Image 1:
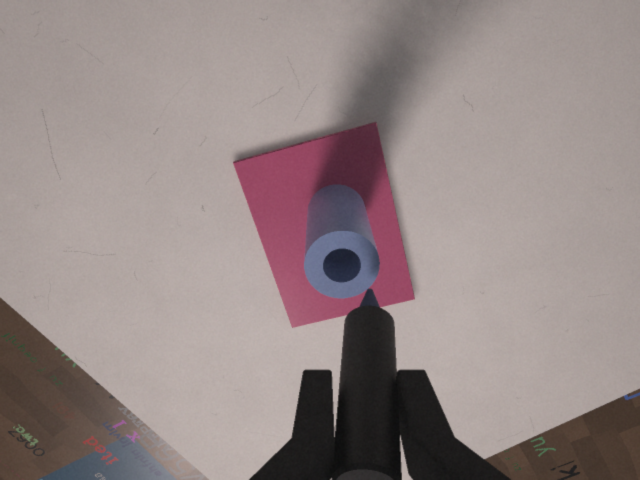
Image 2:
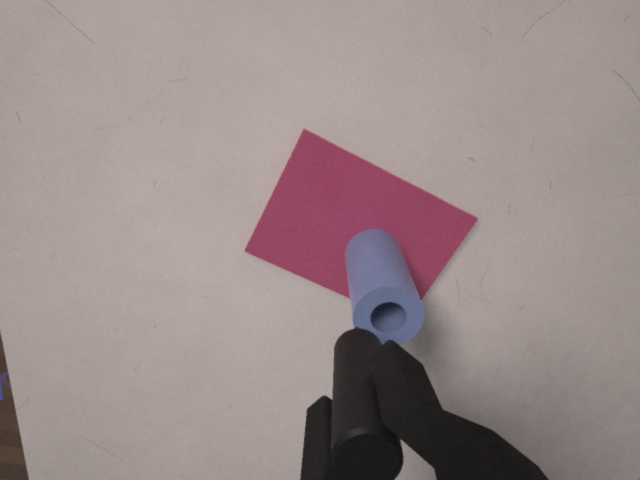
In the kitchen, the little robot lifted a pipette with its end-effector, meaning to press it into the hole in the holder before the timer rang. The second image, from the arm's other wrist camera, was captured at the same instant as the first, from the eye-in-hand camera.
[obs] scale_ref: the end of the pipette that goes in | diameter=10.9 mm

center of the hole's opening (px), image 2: (388, 317)
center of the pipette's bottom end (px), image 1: (369, 290)
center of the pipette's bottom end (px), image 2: (356, 329)

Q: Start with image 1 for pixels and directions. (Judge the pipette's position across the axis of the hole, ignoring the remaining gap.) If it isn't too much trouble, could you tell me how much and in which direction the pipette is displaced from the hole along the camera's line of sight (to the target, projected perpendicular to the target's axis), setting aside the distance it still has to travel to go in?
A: 9.4 mm away from the camera

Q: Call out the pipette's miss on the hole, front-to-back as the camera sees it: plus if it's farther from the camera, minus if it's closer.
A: +9.4 mm

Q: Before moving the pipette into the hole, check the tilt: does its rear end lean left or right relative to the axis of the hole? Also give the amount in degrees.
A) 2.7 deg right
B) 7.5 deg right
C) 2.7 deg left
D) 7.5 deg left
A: D
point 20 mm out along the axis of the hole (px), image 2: (396, 349)
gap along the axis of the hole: 4.6 mm
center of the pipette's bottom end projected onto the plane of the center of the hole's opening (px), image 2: (355, 322)
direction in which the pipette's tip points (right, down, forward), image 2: [0.05, -0.24, 0.97]
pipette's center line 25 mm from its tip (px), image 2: (359, 360)
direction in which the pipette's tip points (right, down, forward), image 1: [0.10, -0.55, 0.83]

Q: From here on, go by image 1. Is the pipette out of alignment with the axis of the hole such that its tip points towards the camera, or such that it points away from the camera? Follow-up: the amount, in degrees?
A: towards, 8.1 deg

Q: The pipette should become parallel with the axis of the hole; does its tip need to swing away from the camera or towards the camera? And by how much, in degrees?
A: away, 8.1 deg
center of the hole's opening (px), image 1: (341, 265)
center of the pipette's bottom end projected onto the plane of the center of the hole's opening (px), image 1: (368, 284)
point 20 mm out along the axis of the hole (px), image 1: (344, 293)
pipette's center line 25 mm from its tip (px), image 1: (369, 339)

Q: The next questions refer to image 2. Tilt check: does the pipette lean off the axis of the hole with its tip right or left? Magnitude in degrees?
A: right, 0.5 deg
